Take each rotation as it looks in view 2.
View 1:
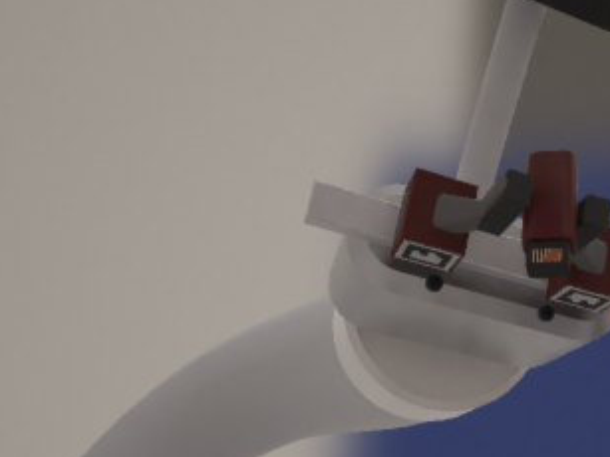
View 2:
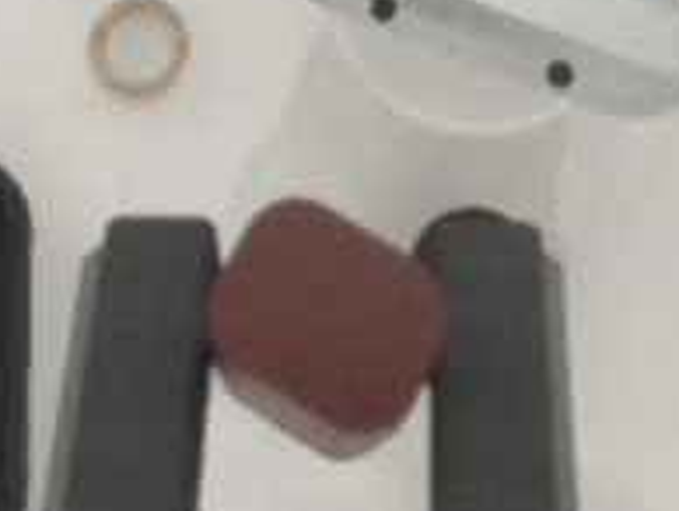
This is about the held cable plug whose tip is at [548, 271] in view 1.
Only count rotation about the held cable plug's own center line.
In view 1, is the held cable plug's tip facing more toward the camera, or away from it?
toward
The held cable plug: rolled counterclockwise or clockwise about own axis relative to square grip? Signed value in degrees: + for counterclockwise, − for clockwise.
-28.0
